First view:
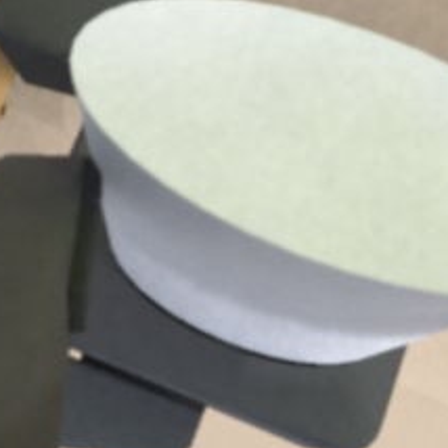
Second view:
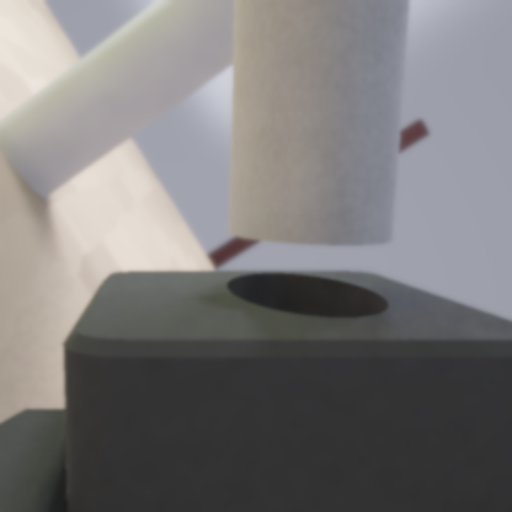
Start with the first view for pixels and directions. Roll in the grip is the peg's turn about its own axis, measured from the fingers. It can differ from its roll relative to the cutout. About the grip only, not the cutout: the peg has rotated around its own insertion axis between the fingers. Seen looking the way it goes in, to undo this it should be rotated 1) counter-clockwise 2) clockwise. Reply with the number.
1
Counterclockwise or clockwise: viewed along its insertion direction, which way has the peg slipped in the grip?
It has slipped clockwise in the grip.
